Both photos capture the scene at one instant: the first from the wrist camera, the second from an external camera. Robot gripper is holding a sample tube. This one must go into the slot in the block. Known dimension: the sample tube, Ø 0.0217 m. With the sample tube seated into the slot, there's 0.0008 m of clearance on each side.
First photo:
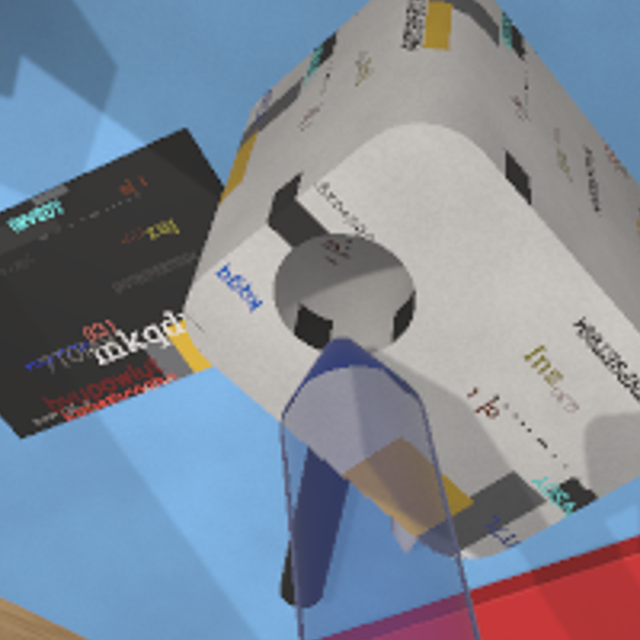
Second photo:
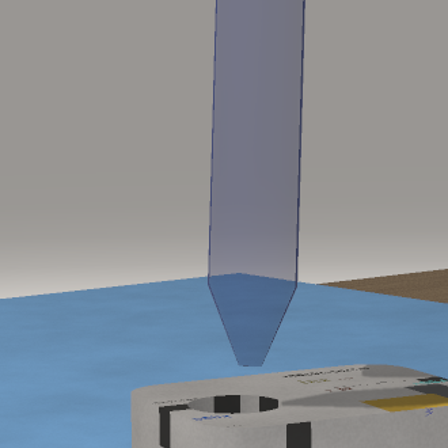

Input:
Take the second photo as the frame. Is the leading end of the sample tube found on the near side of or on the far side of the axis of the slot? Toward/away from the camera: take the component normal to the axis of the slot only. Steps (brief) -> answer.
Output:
The second photo: tip at (250, 366), slot at (235, 404)
The first photo: tip at (341, 351), slot at (344, 297)
Let g be the gap along the axis, d the offset away from the second photo's camera, and s the offset to the right in the second photo
s ≈ 3.8 mm
In the second photo it looks 9.1 mm out along the axis: 0.98 g + 0.19 d = 9.1
In the first photo it looks 0.9 mm across the axis (right is positive): 0.91 d + 0.42 s = 0.9
Solving: g = 9.4 mm, d = -0.8 mm
Final answer: Near side

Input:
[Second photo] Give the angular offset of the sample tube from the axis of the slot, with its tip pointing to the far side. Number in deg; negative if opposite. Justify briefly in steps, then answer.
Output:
If it were straight, the sample tube would be seen about 80° from end-on
It's seen about 90° from end-on
Its tail end leans 90 - 80 = 10° to the far side, so its tip points to the near side
Final answer: -10

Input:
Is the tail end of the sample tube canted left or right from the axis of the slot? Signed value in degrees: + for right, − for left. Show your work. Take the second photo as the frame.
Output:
Tip at (250, 366)
50 mm back along its center line: (255, 160)
If it were straight, that would be at (247, 159)
The difference has a component of 8.5 px right
At about 4.17 px/mm, that's 8.5 / 4.17 = 2.0 mm
Its tail end leans asin(2.0 / 50) = 2° that way, so its tip points left
Final answer: 2
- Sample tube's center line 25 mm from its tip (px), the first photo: (357, 450)
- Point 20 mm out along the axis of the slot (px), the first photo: (332, 370)
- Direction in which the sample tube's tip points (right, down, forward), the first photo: [-0.16, -0.67, 0.72]
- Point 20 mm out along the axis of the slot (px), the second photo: (233, 323)
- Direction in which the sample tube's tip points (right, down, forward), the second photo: [-0.03, 1.00, -0.01]
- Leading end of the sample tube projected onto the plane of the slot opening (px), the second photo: (250, 404)
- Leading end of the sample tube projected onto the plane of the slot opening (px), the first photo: (346, 317)

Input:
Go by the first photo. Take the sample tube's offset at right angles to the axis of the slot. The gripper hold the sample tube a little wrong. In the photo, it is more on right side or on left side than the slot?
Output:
Right side

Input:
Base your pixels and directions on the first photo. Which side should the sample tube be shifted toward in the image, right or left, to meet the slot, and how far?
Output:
Left, 0.8 mm
